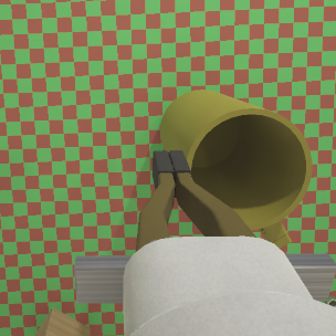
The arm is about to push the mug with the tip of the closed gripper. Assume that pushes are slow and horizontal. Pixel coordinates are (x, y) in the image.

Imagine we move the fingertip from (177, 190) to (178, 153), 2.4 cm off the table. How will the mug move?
It slides, and turns clockwise by about 20° (seen from above).
